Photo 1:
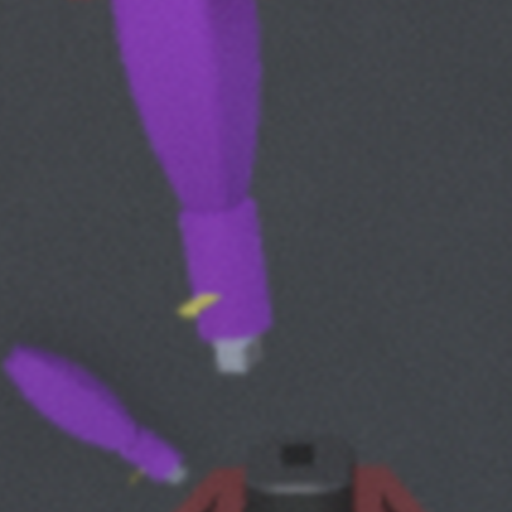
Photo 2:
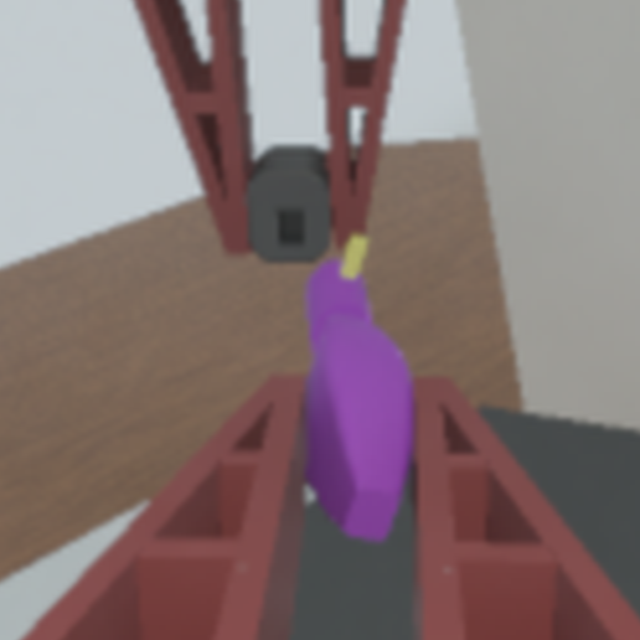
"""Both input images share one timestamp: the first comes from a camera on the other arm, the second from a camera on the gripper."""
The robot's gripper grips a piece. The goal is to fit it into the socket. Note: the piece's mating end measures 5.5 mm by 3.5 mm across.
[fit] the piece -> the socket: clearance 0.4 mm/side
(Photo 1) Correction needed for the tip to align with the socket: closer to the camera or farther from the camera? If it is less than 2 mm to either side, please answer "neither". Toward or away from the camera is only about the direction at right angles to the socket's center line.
closer
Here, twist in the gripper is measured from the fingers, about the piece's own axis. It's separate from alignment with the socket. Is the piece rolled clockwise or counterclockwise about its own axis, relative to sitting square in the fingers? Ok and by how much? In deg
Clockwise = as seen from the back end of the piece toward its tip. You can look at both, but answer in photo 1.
Unclear from this view: probably between 22° clockwise and 16° counterclockwise. I'd look again from closer, or from another side.
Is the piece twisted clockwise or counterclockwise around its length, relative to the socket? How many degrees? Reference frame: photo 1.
Hard to tell from this view: probably between 47° clockwise and 10° clockwise. I'd look again from closer, or from another side.
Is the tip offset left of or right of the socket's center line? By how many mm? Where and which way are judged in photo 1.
left, 7 mm
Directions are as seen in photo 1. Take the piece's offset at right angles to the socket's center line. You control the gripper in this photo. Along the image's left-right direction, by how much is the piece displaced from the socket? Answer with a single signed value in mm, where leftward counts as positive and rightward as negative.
+7 mm
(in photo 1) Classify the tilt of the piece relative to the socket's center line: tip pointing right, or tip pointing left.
right
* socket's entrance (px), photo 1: [297, 454]
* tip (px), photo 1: [241, 364]
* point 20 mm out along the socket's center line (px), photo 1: [293, 303]
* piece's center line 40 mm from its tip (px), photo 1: [189, 31]
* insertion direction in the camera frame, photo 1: [0.01, 0.89, 0.45]
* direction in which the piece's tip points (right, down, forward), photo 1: [0.12, 0.91, 0.39]
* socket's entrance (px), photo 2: [291, 226]
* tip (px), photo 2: [332, 278]
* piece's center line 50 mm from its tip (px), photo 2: [360, 448]
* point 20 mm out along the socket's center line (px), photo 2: [281, 271]
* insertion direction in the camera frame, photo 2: [0.01, -0.44, 0.90]
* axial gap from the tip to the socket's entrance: 10 mm
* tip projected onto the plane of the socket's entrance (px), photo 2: [335, 254]
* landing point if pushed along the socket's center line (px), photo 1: [245, 438]
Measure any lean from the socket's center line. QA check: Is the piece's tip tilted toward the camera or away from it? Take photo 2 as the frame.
The tip is tilted 2° toward the camera.
